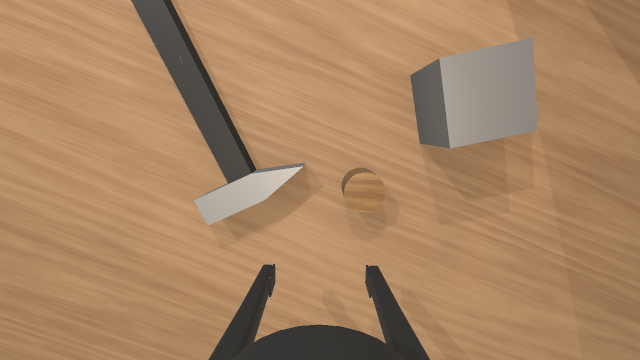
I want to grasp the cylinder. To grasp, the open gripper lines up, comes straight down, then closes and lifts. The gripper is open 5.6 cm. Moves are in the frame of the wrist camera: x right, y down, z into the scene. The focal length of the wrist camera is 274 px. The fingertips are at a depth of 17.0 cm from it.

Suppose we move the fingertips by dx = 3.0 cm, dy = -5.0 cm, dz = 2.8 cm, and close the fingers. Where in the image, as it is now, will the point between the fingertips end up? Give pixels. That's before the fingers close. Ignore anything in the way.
(361, 190)

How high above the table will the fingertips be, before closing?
1.5 cm

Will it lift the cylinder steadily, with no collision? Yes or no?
Yes
